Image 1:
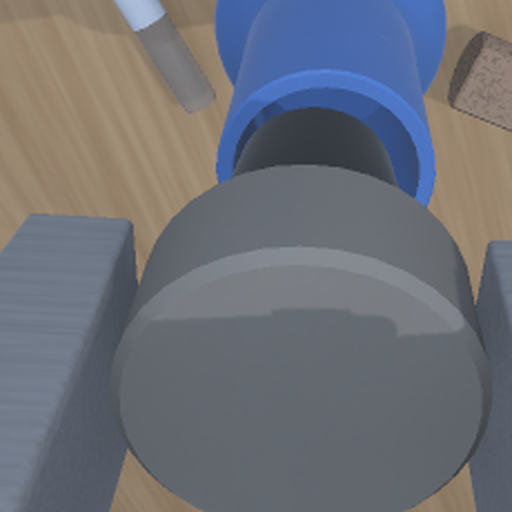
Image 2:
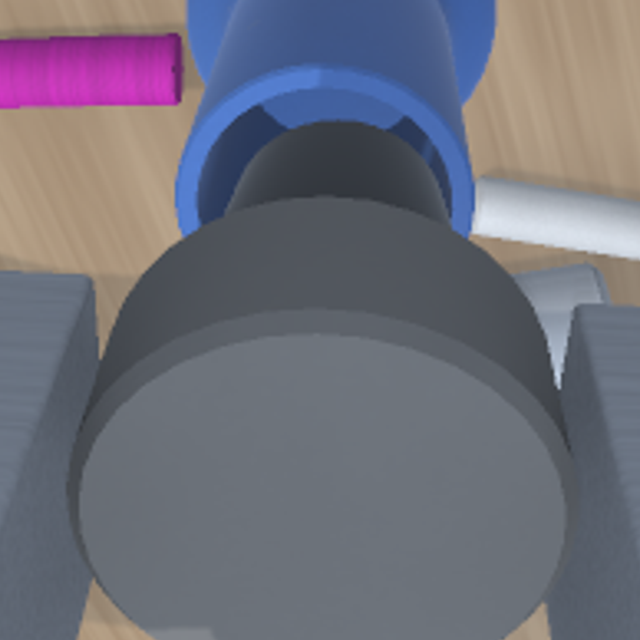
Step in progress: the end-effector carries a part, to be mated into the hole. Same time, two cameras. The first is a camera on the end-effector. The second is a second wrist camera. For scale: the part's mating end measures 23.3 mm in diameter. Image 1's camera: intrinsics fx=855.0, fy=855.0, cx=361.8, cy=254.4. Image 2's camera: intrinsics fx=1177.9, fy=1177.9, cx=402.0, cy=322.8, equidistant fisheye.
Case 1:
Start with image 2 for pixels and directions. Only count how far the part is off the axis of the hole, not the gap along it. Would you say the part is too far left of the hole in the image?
No
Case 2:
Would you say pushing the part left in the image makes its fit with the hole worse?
No
